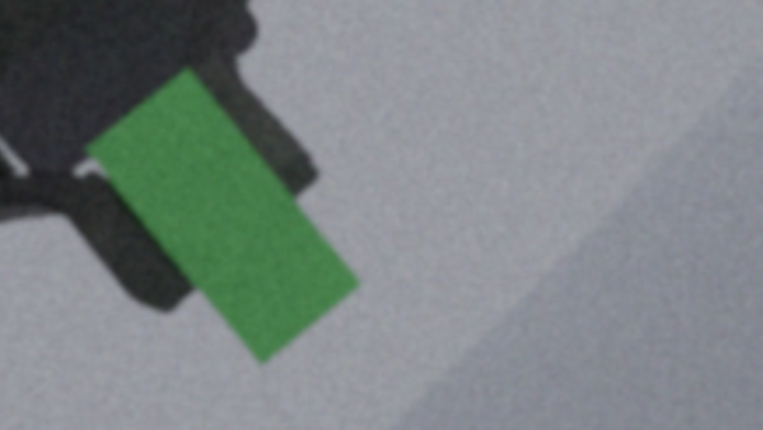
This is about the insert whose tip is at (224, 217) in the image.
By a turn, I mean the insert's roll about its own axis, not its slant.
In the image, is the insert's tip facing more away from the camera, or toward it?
Toward
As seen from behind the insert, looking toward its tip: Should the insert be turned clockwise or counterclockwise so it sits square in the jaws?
Clockwise
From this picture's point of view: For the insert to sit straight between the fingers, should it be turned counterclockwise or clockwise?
Counterclockwise
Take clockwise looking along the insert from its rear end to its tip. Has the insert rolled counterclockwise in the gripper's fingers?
Yes
